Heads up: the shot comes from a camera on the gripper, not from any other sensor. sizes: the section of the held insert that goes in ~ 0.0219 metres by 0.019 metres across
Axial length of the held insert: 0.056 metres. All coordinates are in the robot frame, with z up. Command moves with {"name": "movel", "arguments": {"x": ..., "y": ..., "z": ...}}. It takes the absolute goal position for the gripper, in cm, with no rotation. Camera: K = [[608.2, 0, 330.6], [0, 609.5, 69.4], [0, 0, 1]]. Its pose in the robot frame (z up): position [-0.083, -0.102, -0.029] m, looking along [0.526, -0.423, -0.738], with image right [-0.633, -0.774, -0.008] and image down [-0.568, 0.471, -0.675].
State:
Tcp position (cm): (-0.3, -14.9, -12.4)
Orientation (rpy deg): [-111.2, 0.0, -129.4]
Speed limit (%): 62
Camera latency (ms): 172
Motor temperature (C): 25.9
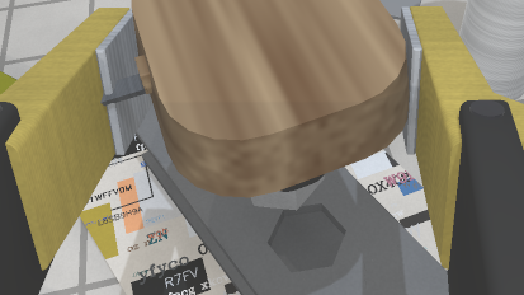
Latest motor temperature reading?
25.9 C
